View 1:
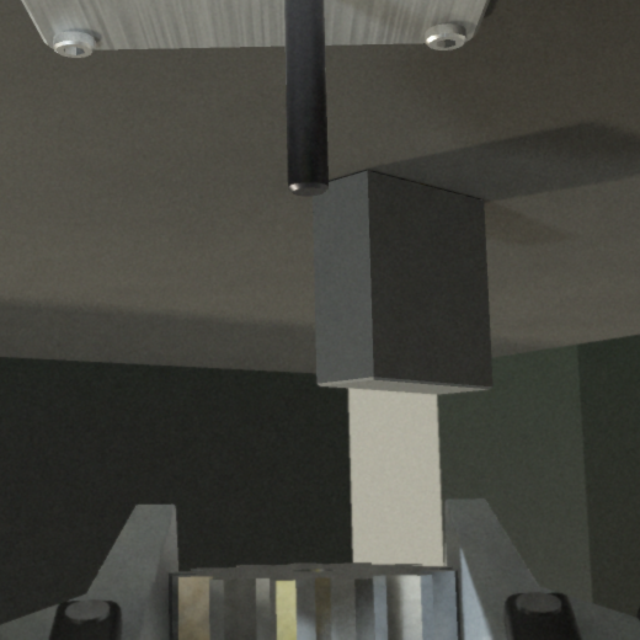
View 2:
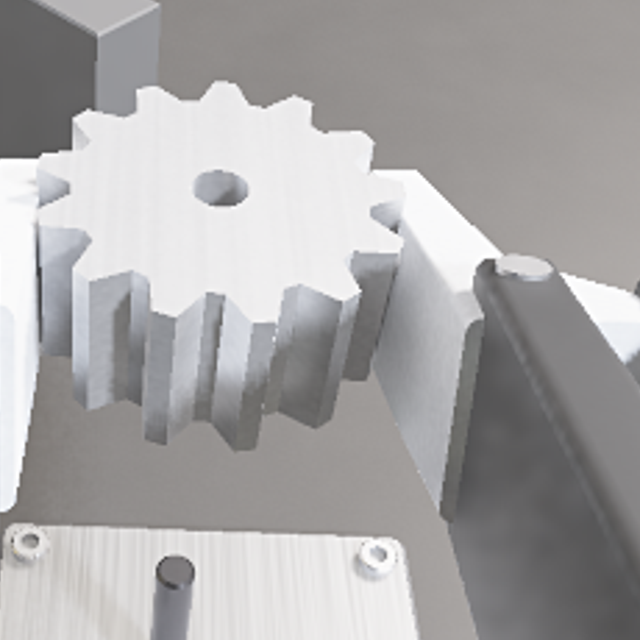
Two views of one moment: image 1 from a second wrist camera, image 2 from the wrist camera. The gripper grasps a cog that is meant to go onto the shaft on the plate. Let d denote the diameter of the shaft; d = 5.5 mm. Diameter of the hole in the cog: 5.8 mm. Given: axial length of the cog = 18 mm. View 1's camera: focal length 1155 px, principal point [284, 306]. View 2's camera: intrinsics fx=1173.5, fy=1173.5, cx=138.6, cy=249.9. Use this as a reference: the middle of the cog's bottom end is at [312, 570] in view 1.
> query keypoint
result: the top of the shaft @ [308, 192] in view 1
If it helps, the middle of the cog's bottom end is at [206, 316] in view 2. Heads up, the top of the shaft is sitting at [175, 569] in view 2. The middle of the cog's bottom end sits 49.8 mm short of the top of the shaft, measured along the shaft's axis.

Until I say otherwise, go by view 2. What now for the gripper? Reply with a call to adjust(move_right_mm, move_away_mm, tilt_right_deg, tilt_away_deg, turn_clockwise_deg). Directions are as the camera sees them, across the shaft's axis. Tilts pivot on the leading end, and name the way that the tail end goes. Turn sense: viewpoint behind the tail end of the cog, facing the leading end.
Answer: adjust(-0.5, 0.0, 0, 0, 0)
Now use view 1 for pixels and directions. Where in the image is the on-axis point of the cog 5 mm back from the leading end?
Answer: [313, 610]
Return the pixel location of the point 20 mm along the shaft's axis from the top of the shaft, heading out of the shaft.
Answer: [311, 339]
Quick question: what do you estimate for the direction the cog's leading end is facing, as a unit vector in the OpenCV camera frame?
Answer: [-0.02, -0.99, 0.17]
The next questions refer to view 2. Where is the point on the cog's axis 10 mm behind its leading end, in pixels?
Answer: [213, 248]
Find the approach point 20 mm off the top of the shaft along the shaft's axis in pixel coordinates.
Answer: [184, 481]
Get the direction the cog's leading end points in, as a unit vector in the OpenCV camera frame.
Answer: [-0.04, 0.74, 0.68]
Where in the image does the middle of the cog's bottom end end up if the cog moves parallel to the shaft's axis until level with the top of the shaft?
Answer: [179, 570]
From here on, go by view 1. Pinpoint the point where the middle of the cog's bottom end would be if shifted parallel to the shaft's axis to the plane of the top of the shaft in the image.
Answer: [304, 192]
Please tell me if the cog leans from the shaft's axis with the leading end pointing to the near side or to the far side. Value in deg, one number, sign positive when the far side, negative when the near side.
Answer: 0
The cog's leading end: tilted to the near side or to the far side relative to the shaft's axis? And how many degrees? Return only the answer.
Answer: 0°
